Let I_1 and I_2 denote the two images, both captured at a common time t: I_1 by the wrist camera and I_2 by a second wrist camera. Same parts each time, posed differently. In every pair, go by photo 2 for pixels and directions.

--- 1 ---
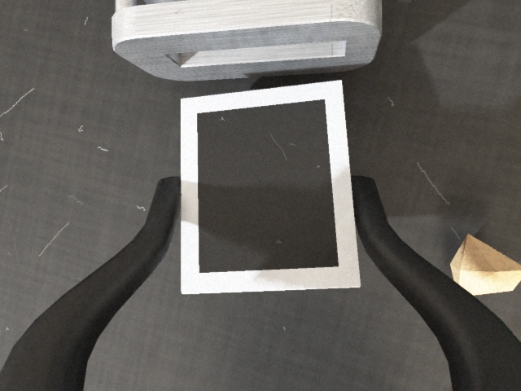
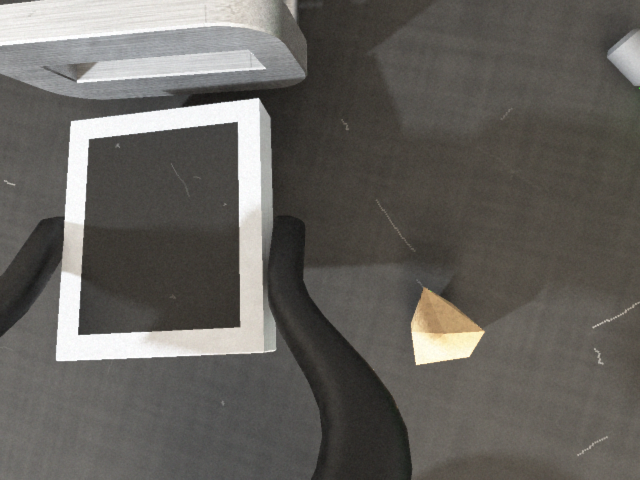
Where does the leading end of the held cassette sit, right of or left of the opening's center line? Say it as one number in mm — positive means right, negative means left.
3.5
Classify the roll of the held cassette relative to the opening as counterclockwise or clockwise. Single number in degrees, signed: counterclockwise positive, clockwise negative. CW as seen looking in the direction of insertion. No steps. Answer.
-2
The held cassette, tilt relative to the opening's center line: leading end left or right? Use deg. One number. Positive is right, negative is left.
2
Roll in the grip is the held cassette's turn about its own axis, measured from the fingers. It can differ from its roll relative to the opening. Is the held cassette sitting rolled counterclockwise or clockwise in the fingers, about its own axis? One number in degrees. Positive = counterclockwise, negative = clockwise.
8
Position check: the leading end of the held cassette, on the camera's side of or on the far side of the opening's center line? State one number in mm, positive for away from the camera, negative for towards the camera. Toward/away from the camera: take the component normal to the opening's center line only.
6.1
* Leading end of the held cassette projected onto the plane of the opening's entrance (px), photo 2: (171, 77)
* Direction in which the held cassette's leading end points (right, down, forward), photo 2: [-0.04, -0.98, 0.20]
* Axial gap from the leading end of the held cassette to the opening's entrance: 9.3 mm

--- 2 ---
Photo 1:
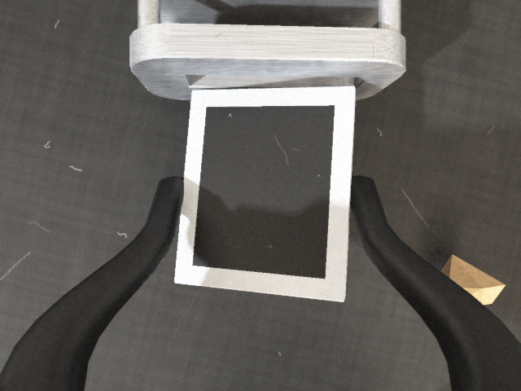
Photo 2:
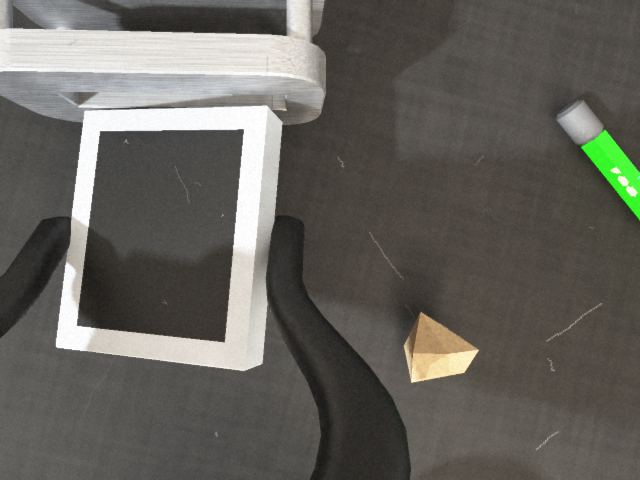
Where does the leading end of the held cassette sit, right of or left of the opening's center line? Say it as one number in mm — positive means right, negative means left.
1.0
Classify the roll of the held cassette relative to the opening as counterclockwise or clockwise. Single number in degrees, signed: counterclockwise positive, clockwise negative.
18
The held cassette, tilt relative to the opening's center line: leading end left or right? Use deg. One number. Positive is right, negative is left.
6
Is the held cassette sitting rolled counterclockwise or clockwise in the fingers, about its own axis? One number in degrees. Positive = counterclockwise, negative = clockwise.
13
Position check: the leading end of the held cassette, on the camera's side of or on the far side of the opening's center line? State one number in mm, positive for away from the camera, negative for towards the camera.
4.8
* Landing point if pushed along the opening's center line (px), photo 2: (182, 107)
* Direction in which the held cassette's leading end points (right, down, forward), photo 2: [0.07, -0.99, 0.09]
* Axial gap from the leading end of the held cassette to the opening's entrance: 1.7 mm

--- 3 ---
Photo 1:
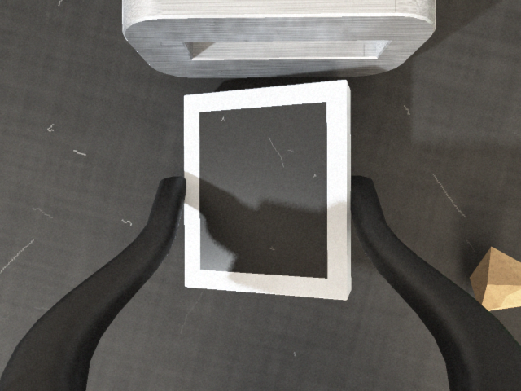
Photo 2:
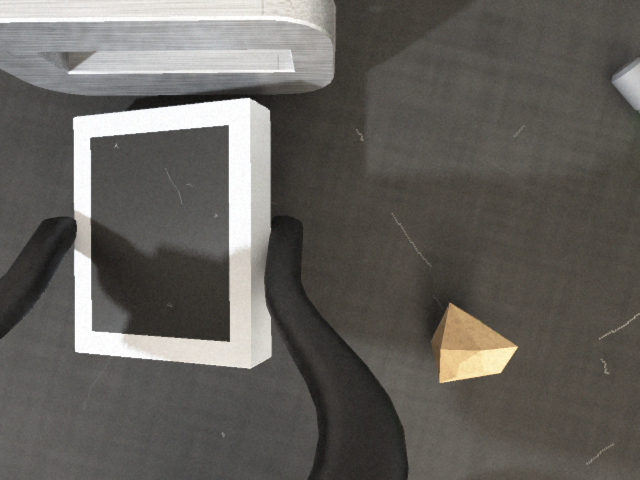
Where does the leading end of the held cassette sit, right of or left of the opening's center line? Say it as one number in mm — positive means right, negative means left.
-0.6
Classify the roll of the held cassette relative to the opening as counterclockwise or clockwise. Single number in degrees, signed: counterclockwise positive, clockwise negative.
18
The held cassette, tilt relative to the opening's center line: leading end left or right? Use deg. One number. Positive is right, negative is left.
0
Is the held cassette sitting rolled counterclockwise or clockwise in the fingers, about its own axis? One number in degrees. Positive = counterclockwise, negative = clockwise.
18
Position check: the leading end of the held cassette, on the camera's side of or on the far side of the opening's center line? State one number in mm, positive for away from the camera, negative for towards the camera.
13.9
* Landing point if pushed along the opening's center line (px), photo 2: (169, 84)
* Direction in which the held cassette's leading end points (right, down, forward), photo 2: [0.00, -1.00, -0.01]
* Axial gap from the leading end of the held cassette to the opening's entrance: 6.3 mm

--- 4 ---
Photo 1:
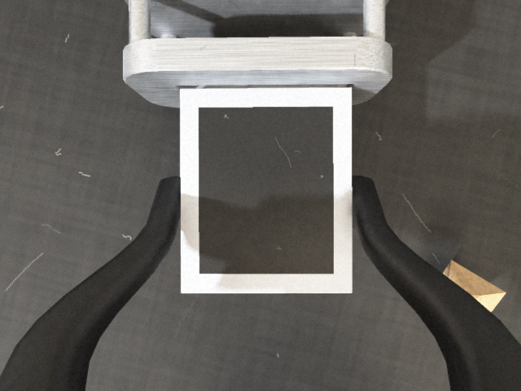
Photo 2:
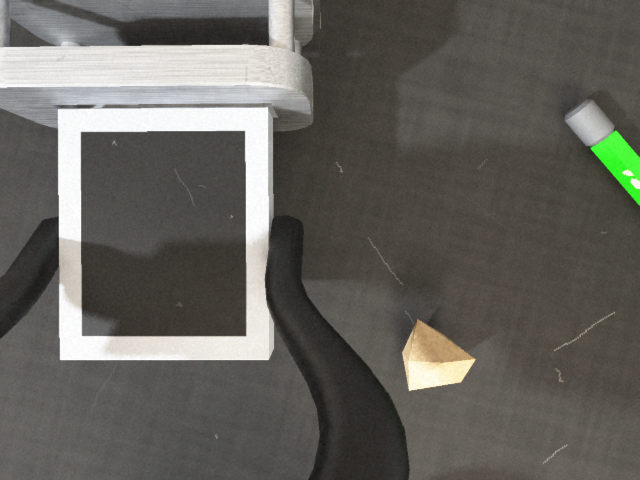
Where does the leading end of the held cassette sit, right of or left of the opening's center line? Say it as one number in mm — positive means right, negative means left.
0.0
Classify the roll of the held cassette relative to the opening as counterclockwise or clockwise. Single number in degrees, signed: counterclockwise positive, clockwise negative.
0
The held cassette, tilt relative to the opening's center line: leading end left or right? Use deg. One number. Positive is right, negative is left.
0
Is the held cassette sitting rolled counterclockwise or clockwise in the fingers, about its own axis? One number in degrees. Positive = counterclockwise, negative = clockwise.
0
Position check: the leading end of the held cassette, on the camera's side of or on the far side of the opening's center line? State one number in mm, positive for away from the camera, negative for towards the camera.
0.0
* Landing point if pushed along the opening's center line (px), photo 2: (169, 111)
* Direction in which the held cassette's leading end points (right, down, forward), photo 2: [0.00, -1.00, -0.01]
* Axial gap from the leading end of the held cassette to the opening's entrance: 0.4 mm

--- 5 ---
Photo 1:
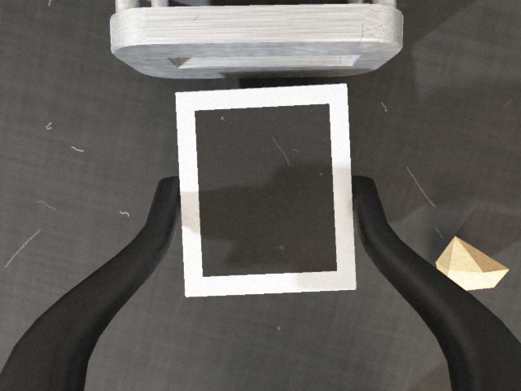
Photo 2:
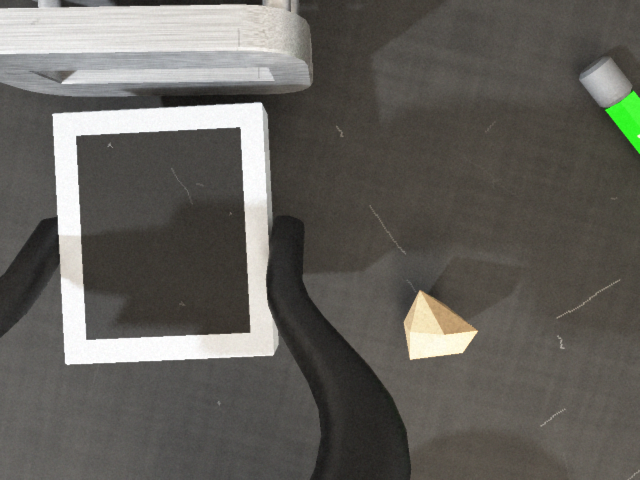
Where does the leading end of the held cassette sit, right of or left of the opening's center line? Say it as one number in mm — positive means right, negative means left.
0.9
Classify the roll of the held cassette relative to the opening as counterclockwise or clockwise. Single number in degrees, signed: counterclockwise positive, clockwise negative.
0
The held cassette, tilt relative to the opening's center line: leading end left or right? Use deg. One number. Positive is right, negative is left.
0
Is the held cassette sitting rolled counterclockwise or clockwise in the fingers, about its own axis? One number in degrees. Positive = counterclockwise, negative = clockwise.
0
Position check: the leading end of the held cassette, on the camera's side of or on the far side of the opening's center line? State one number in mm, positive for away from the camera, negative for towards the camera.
6.4
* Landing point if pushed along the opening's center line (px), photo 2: (163, 82)
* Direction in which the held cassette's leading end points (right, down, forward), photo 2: [-0.05, -1.00, -0.01]
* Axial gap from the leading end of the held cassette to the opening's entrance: 6.5 mm

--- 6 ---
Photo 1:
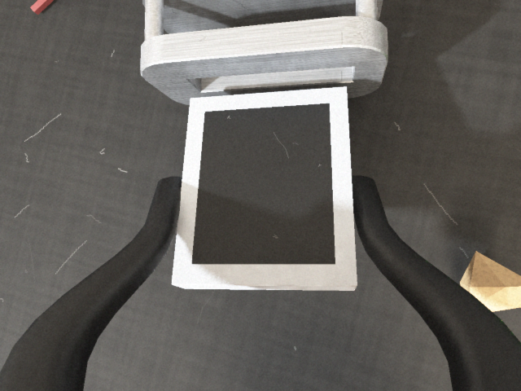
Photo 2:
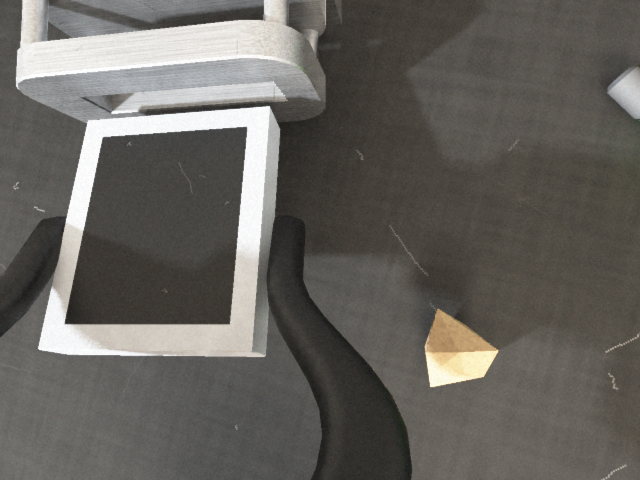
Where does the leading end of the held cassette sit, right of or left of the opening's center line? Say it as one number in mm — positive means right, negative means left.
0.1
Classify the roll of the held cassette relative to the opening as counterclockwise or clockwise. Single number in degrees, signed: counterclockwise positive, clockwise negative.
-2
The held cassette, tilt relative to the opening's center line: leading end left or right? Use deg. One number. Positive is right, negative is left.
6
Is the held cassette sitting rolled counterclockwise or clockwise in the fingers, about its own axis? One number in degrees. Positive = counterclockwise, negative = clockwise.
9
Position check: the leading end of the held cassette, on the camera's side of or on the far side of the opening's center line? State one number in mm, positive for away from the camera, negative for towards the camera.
2.6
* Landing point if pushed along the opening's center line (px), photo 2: (185, 102)
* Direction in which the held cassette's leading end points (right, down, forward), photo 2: [0.03, -0.94, 0.33]
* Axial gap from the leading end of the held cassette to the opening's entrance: 5.2 mm
